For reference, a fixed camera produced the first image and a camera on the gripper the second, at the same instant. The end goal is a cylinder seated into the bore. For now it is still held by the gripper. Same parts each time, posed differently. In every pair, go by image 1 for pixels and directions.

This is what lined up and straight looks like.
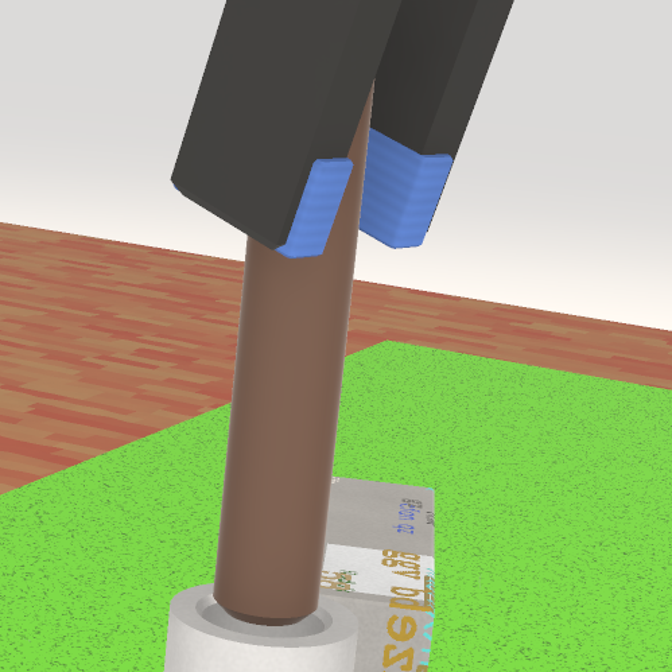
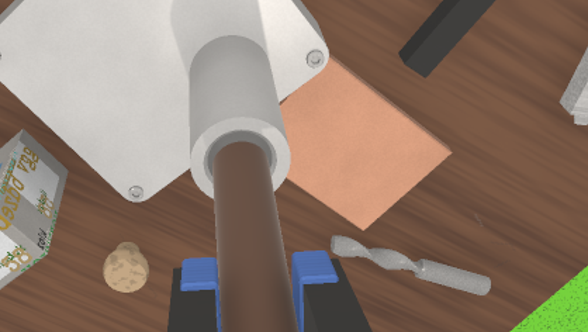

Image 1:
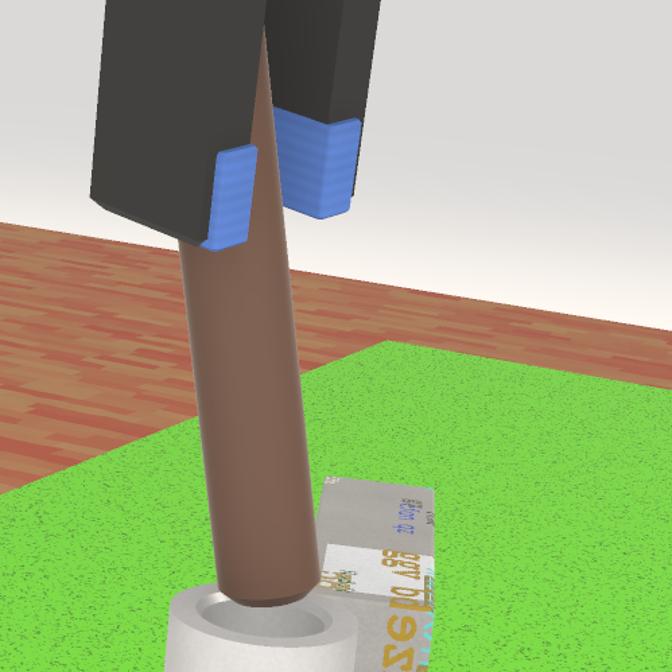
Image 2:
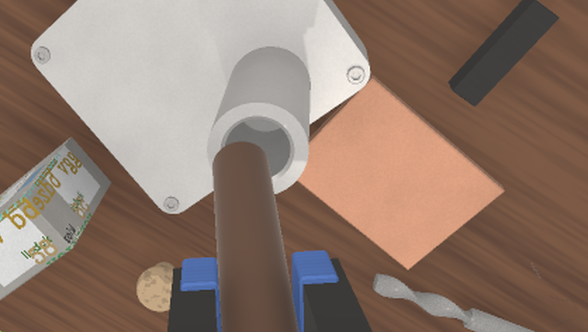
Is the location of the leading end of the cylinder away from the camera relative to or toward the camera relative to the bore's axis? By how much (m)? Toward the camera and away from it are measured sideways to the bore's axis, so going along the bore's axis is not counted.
0.006 m away

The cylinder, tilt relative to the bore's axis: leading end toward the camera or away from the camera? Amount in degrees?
1.5° away

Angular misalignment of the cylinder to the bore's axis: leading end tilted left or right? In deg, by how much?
11.4° right

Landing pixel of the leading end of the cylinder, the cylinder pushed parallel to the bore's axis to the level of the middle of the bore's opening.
[269, 602]

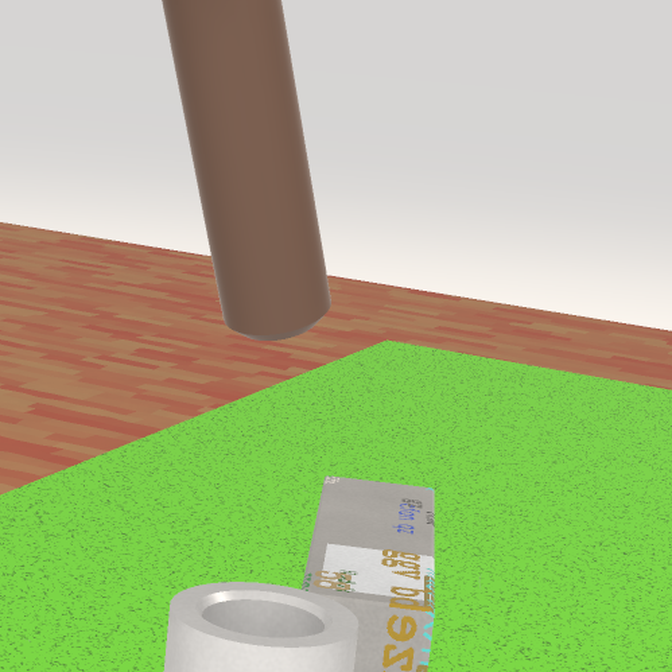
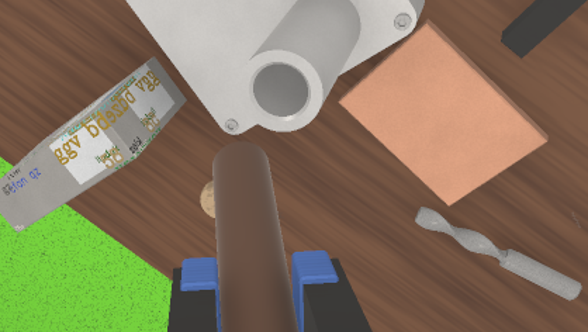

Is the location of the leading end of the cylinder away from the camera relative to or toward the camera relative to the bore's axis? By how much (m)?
0.000 m

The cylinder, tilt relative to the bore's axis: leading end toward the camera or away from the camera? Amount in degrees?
16.5° away

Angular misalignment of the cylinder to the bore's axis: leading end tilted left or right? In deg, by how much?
14.1° right

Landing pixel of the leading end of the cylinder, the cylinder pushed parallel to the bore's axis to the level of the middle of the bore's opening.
[250, 611]

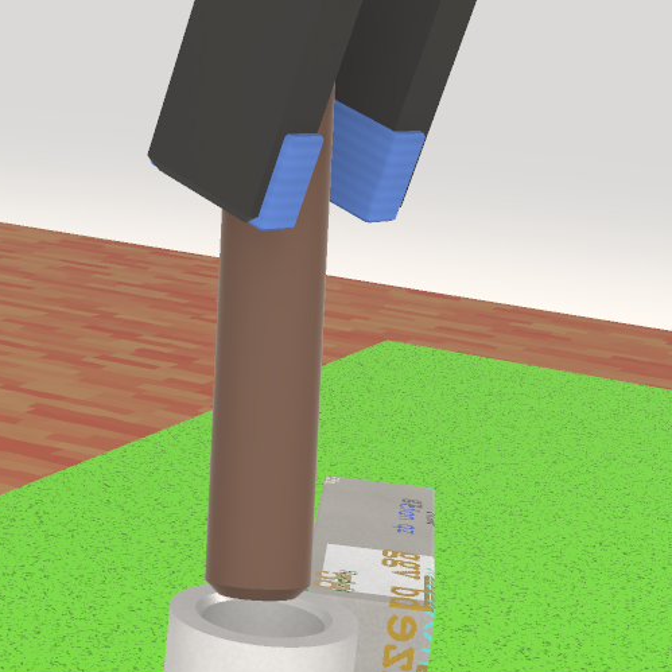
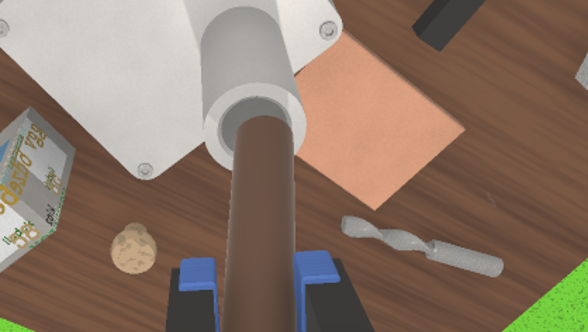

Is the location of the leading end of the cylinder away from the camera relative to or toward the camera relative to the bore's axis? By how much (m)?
0.002 m toward

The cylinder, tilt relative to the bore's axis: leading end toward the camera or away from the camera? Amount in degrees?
9.8° toward

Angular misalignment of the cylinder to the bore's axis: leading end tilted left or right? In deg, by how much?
3.0° right

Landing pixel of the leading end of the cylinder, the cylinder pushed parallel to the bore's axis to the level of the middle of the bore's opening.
[254, 616]

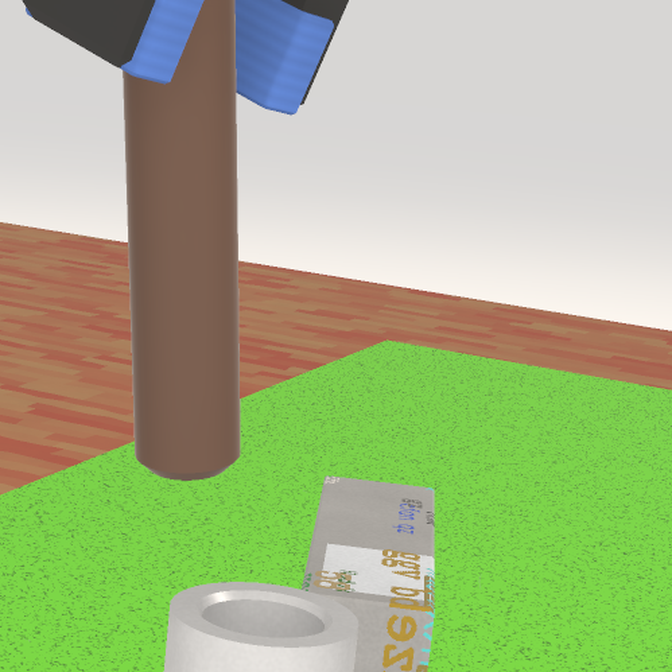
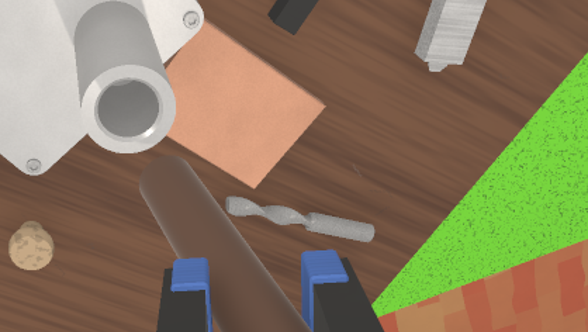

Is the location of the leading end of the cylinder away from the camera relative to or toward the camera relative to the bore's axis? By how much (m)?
0.003 m away

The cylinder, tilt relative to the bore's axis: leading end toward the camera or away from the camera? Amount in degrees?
7.8° away

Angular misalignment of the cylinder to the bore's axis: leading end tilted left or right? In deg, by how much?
5.8° right

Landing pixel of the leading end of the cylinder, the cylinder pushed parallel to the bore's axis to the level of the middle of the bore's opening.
[175, 598]

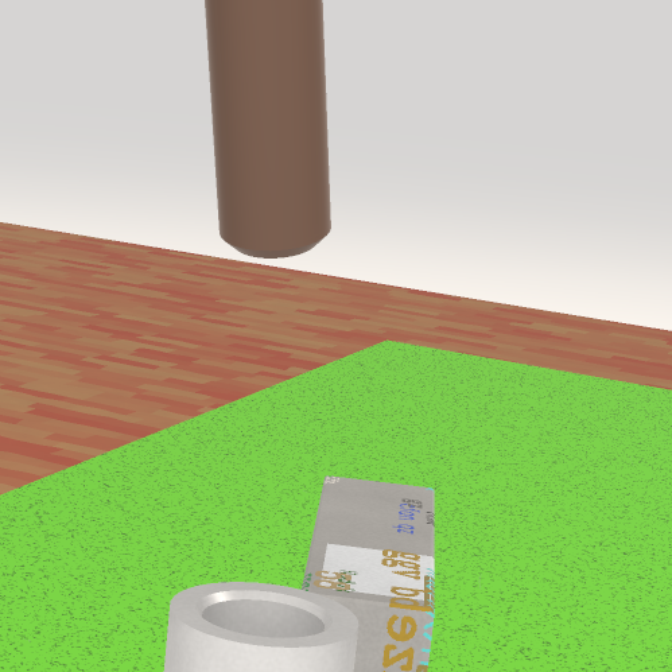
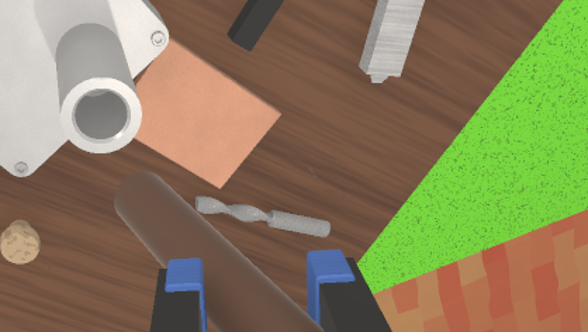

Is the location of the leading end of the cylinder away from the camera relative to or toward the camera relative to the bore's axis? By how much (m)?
0.005 m toward

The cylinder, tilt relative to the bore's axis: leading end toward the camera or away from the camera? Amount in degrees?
14.0° away

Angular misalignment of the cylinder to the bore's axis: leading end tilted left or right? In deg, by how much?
7.8° right

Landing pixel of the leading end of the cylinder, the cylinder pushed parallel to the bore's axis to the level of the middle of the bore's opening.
[238, 620]
